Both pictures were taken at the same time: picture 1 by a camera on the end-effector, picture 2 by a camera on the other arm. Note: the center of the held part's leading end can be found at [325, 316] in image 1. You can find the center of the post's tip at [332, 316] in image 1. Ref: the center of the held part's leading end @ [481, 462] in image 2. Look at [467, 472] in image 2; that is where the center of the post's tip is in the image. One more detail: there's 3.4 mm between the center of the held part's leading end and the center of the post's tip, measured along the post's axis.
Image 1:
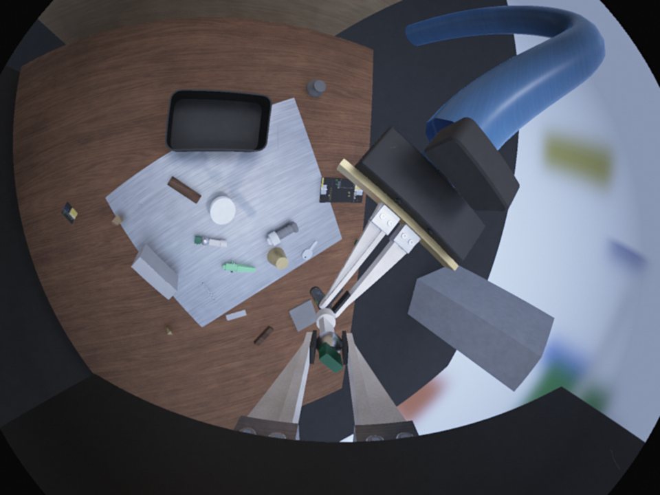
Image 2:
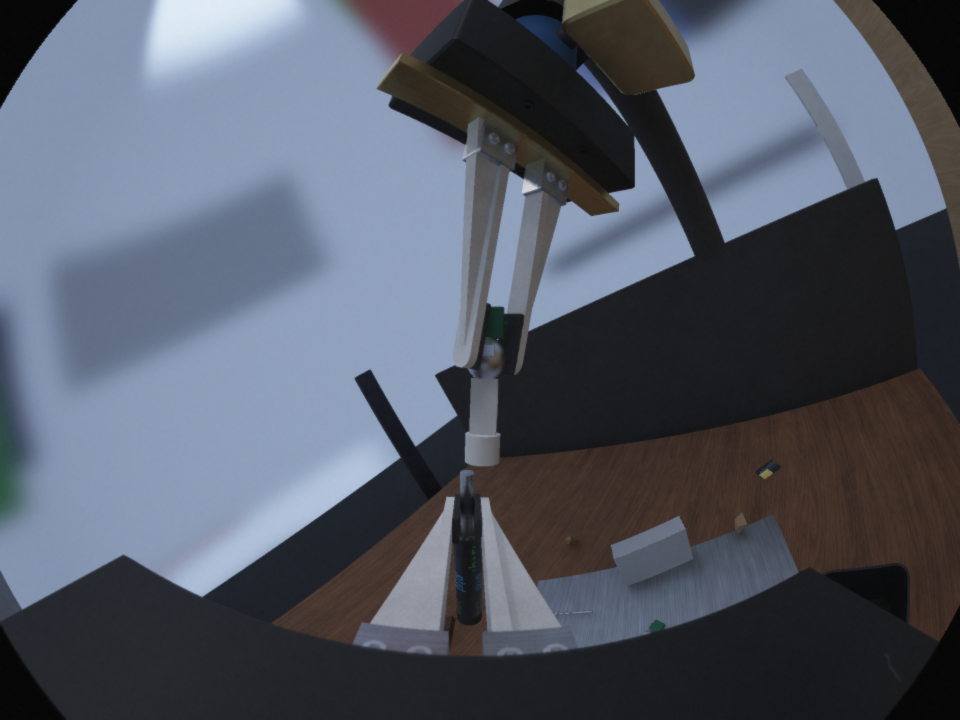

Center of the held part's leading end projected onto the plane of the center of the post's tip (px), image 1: [324, 314]
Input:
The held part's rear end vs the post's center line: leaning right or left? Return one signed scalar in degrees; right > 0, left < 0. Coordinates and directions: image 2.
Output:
2
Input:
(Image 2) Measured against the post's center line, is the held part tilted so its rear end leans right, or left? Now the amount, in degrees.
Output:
Right, 2°
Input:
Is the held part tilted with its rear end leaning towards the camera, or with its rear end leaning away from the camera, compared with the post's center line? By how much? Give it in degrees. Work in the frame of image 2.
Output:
Away, 10°
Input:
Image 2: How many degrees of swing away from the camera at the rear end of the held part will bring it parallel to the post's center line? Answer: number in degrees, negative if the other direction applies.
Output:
-10
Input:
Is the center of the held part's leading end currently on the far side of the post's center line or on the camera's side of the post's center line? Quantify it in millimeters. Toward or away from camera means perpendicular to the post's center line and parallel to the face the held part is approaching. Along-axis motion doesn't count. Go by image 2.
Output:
Far side, 2.6 mm
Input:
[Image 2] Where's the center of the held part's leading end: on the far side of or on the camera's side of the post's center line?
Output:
Far side
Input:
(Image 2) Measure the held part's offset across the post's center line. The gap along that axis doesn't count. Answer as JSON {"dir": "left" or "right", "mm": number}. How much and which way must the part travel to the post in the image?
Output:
{"dir": "left", "mm": 5.7}
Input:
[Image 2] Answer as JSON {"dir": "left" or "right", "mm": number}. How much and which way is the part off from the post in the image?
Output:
{"dir": "right", "mm": 5.7}
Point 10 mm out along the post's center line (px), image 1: [335, 320]
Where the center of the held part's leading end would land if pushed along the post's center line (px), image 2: [481, 469]
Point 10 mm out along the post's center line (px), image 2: [466, 449]
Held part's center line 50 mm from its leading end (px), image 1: [330, 353]
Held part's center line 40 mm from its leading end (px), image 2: [485, 358]
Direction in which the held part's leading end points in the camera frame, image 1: [-0.06, -0.15, 0.99]
